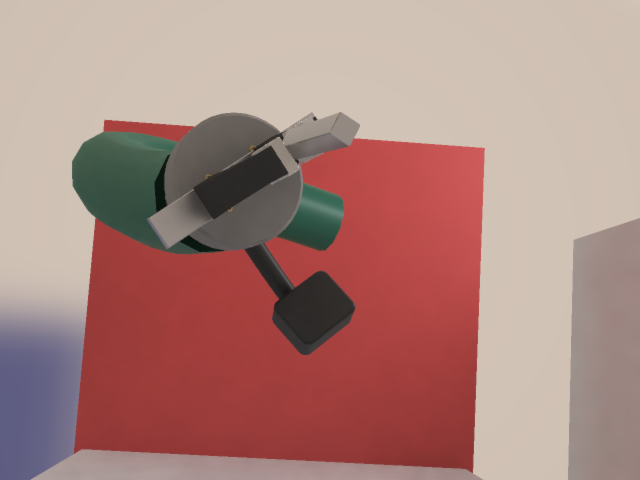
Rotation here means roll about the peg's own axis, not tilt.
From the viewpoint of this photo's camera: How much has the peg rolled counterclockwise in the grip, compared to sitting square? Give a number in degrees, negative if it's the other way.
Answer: 28
